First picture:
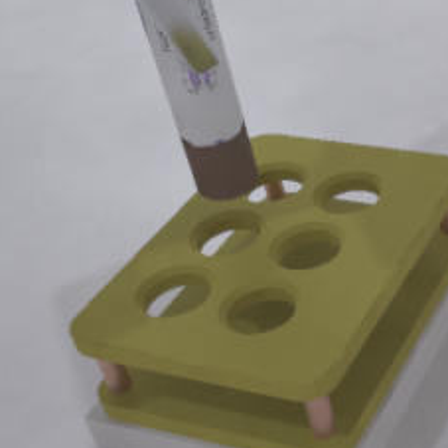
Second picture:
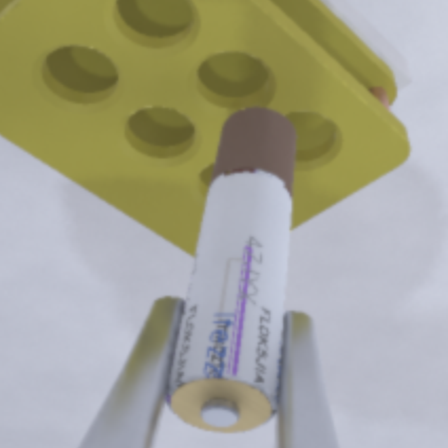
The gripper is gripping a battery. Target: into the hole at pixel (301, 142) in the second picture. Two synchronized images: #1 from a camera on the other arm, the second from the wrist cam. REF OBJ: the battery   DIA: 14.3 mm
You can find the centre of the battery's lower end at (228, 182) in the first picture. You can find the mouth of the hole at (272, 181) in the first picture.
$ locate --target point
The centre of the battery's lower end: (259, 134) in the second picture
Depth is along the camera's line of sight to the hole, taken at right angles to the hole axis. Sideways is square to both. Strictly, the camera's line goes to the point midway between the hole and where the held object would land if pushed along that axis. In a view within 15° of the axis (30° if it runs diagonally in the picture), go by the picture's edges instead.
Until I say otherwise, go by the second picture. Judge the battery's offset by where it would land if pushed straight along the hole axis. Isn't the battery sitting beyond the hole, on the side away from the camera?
No
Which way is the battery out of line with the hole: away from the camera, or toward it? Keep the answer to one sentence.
It is out of line toward the camera.
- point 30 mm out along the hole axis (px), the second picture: (306, 265)
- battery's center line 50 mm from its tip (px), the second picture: (221, 407)
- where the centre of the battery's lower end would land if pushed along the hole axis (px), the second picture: (260, 101)
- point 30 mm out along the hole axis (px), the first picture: (244, 73)
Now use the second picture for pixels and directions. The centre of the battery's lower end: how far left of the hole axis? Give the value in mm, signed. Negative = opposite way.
+8.5
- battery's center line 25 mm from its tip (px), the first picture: (201, 92)
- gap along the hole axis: 9.3 mm
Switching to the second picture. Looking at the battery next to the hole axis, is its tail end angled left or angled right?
left
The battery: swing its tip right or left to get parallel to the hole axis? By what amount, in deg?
left, 4 degrees
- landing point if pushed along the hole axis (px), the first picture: (237, 214)
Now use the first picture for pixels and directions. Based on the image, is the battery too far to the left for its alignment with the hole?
Yes
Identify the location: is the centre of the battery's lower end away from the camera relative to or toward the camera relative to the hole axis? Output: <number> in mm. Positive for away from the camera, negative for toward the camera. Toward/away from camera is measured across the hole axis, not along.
-10.3
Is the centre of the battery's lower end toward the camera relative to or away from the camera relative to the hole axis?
toward
